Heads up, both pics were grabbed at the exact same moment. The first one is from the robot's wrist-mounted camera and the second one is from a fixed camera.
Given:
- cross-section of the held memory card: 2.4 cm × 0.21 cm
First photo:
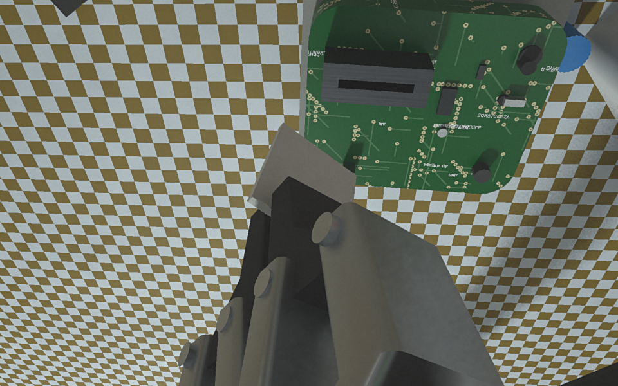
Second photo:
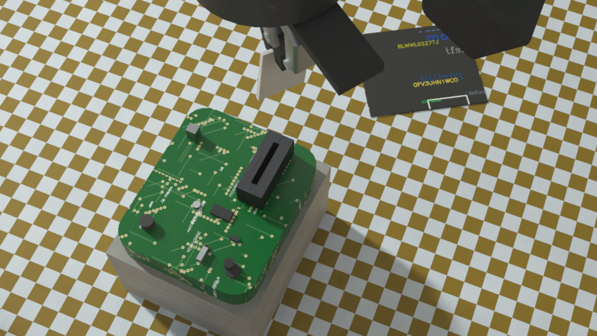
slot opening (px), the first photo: x=376, y=86
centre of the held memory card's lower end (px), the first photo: x=318, y=151
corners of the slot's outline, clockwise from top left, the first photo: x=338, y=79, x=414, y=84, x=413, y=93, x=337, y=88
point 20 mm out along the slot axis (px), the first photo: x=379, y=116
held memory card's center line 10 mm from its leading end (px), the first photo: x=313, y=172
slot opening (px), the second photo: x=265, y=163
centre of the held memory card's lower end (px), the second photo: x=280, y=89
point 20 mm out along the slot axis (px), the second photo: x=264, y=142
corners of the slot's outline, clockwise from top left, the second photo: x=273, y=141, x=279, y=144, x=256, y=185, x=250, y=182
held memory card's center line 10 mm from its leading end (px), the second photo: x=282, y=76
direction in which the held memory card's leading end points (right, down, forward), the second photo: [-0.10, 0.51, 0.86]
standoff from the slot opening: 41 mm
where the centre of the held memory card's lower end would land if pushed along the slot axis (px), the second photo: x=281, y=135
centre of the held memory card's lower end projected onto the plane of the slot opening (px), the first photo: x=324, y=82
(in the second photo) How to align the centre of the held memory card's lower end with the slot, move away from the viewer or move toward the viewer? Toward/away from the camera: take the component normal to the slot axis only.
toward
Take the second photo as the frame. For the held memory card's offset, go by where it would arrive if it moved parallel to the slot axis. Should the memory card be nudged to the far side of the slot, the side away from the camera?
No
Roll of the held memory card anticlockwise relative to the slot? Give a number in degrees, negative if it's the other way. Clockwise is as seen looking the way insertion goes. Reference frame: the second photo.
-33.7
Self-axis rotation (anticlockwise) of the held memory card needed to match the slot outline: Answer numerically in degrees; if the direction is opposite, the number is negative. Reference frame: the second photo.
+33.7
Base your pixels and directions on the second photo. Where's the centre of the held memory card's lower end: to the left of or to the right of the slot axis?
right
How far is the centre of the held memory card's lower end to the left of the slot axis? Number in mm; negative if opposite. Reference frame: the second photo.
-8
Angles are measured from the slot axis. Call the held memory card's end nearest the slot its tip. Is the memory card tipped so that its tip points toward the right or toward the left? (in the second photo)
Its tip points toward the left.
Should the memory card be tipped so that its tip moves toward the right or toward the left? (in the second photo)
Its tip should move toward the right.
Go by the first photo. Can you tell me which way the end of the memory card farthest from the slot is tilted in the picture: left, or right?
Left
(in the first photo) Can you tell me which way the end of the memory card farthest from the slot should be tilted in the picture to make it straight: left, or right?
Right
